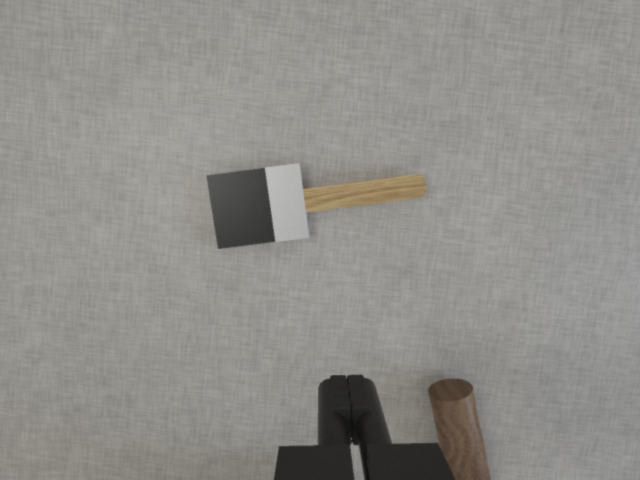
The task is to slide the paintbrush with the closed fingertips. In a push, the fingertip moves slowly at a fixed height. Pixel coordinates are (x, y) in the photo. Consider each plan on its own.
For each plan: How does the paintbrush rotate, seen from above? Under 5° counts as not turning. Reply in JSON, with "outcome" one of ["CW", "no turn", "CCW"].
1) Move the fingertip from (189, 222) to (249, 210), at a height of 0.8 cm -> {"outcome": "no turn"}
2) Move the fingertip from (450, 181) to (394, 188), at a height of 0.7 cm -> {"outcome": "no turn"}
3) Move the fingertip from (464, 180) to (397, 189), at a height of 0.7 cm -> {"outcome": "no turn"}
